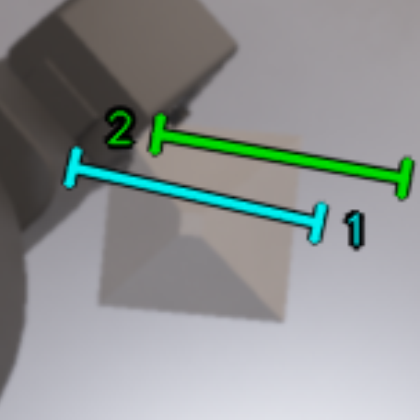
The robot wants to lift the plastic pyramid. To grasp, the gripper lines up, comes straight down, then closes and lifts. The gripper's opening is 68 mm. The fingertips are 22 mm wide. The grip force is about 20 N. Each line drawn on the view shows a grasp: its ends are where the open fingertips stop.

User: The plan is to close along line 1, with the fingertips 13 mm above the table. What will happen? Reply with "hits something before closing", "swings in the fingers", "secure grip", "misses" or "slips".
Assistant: slips
